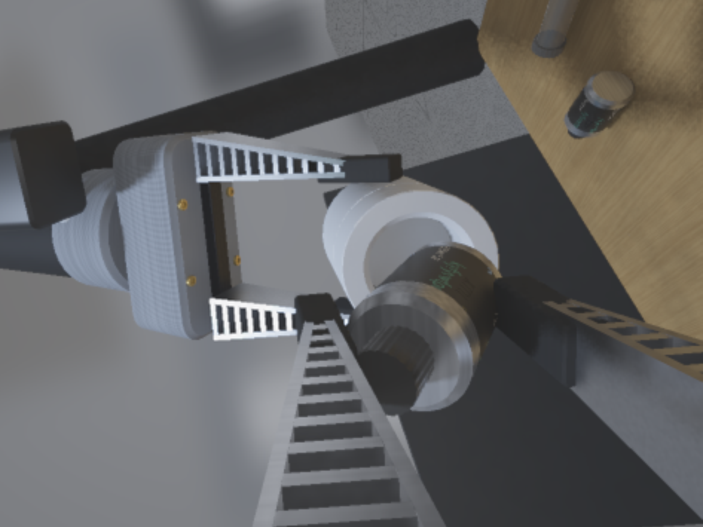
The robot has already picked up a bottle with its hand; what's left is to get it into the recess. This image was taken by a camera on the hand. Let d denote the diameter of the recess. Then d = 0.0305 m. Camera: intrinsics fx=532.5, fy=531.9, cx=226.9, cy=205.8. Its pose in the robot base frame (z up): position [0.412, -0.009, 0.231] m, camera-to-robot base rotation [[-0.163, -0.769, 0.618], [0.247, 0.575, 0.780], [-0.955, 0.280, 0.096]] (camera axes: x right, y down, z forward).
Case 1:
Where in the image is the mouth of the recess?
x=419, y=266
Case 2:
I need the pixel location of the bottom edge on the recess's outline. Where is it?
x=416, y=313
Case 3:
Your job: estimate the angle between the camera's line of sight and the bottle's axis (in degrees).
24°
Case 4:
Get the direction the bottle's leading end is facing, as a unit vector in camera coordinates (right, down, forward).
[0.57, -0.21, 0.79]
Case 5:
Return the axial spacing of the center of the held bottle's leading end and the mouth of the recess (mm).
22 mm
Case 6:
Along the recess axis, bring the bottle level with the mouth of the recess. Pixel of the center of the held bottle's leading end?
x=426, y=264
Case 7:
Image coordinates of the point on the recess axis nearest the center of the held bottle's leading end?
x=443, y=288
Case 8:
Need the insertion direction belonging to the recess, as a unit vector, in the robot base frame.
[0.73, 0.69, -0.01]
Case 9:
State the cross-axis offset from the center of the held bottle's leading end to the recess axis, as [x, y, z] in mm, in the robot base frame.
[0.0, 0.1, 2.2]
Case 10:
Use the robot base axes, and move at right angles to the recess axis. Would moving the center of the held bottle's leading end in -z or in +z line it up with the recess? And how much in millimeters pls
+z, 2 mm
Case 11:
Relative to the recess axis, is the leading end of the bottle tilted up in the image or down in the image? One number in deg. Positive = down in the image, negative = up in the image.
-4
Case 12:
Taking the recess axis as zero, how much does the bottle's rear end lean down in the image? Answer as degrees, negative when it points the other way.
4
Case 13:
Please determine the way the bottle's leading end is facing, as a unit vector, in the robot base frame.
[0.56, 0.64, -0.53]
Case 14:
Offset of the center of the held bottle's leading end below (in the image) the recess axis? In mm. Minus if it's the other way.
-1
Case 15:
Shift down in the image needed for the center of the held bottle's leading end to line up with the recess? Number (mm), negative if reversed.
1
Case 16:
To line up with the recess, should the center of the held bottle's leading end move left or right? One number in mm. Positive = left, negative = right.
2
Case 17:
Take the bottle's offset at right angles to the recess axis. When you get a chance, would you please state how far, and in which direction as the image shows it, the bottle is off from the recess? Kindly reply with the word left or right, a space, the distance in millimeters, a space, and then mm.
right 2 mm
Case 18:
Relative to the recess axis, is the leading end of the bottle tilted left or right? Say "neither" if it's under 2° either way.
Right
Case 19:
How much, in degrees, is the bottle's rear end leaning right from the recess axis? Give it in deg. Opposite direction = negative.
-32
